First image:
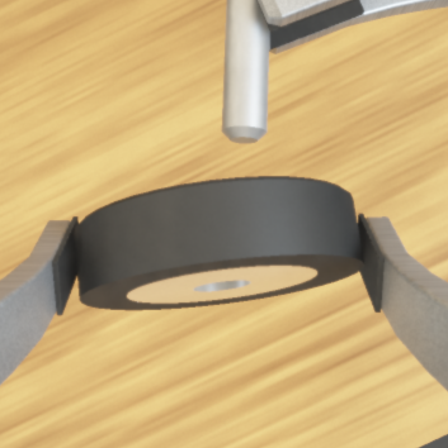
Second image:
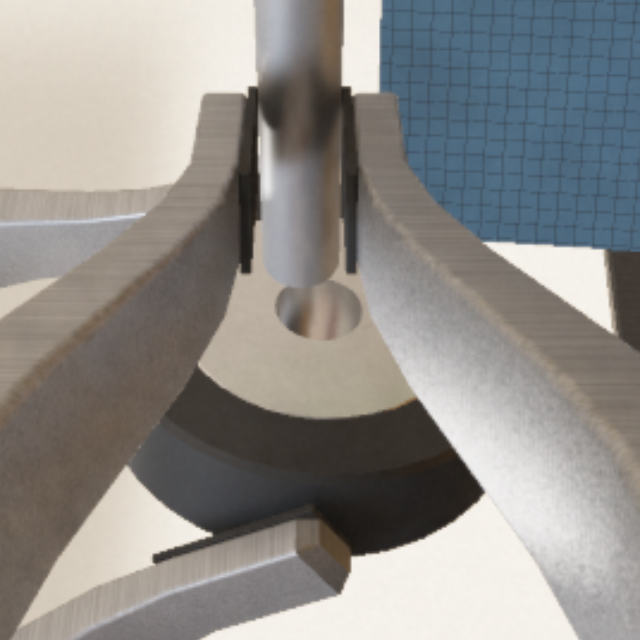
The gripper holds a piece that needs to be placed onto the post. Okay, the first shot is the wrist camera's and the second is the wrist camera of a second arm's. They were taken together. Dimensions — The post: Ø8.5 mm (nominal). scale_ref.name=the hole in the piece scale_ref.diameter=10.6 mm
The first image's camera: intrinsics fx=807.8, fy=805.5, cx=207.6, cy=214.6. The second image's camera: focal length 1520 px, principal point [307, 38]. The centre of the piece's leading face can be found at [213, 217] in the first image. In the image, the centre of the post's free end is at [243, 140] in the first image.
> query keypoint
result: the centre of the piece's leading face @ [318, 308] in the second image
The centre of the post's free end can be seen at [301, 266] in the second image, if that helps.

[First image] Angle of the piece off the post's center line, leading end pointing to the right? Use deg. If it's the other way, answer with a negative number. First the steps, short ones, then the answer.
Leading end at [213, 217]
10 mm back along its center line: [220, 269]
If it were straight, that would be at [211, 270]
The difference has a component of 8.7 px to the right
At about 5.44 px/mm, that's 8.7 / 5.44 = 1.6 mm
Its tail end leans asin(1.6 / 10) = 9° that way, so its leading end points to the left
Answer: -9

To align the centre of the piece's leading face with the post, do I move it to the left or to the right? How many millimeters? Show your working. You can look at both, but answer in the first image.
Leading end at [213, 217], post at [243, 140]
Gap along the axis ≈ 14.4 mm
Pushed straight on, it lands at [216, 142]
Its miss has a component of 27.4 px to the left
Scale that way ≈ 5.33 px/mm
Offset = 27.4 / 5.33 = 5.1 mm
Answer: Right, 5.1 mm

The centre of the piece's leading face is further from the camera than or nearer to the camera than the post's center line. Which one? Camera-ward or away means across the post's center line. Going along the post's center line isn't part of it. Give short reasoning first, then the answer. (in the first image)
The first image: leading end at [213, 217], post at [243, 140]
The second image: leading end at [318, 308], post at [301, 266]
Let g be the gap along the axis, d the offset away from the first image's camera, and s the offset to the right in the first image
s ≈ -5.1 mm
In the first image it looks 14.4 mm out along the axis: 0.97 g + 0.24 d = 14.4
In the second image it looks 2.1 mm across the axis (right is positive): 1.0 d - 0.02 s = 2.1
Solving: g = 14.4 mm, d = 2.0 mm
Answer: Further

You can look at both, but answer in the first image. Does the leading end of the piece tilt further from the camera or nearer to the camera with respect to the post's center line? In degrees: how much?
Further, 5 degrees

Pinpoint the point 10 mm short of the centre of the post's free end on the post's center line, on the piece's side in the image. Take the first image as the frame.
[242, 192]

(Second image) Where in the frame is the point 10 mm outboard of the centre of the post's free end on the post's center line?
[301, 321]

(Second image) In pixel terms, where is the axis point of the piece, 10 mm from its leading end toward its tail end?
[311, 367]

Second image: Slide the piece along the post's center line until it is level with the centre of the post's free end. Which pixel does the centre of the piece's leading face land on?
[319, 230]

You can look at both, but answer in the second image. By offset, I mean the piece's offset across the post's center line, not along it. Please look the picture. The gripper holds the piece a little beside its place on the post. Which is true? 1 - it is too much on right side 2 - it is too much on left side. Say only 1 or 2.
1
